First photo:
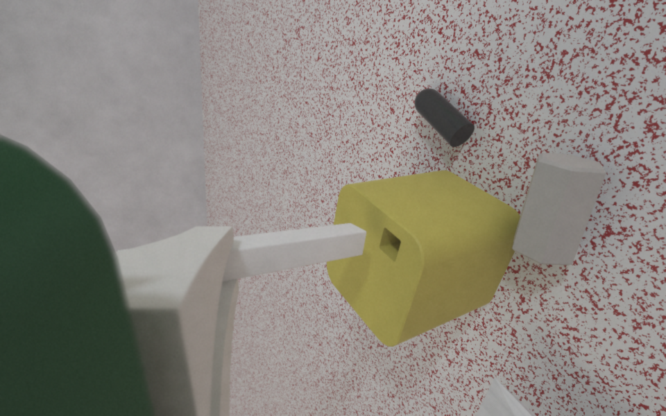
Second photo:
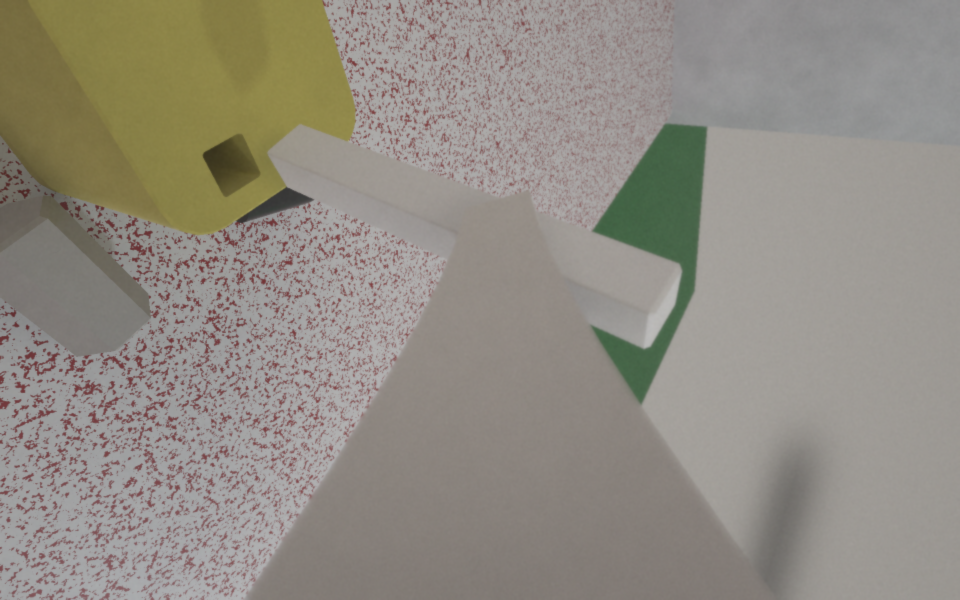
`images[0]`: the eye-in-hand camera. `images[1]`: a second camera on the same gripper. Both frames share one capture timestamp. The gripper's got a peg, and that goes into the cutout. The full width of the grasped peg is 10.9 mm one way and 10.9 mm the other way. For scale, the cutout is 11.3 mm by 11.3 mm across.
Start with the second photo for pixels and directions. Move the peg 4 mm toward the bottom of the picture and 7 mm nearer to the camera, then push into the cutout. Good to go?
No. Swing the peg's tail end 9.1° toward the top of the picture, pivoting on its tip. Twist it 11.4° clockwise, as seen from its tail end. Then make that move, and guide it straight in.

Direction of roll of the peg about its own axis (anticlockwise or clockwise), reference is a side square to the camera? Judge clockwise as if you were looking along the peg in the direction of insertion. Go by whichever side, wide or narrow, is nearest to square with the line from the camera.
Clockwise
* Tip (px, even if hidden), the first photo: (356, 238)
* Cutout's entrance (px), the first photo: (389, 244)
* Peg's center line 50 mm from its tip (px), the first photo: (250, 255)
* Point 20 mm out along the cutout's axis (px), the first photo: (351, 254)
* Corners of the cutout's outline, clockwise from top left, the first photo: (384, 226), (401, 241), (395, 262), (378, 247)
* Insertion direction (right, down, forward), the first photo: [0.84, -0.15, 0.52]
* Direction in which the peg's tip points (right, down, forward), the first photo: [0.77, -0.06, 0.63]
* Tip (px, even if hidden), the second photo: (292, 155)
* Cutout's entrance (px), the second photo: (233, 165)
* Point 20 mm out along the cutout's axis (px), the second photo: (289, 175)
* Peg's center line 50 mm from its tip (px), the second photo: (464, 226)
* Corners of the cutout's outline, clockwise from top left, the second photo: (201, 153), (241, 131), (261, 175), (224, 198)
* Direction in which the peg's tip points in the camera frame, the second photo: [-0.81, -0.39, 0.45]
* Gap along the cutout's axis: 12 mm
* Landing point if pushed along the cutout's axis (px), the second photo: (260, 150)
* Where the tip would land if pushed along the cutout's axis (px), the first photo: (378, 233)

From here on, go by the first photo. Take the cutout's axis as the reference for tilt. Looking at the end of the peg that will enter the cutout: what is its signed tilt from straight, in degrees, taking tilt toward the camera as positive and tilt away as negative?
-8.6°

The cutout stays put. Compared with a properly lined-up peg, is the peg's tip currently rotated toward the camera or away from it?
The tip is rotated 8.6° away from the camera.

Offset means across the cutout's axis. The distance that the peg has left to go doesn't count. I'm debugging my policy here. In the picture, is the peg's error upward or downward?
Upward

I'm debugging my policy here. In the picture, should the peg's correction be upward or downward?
Downward
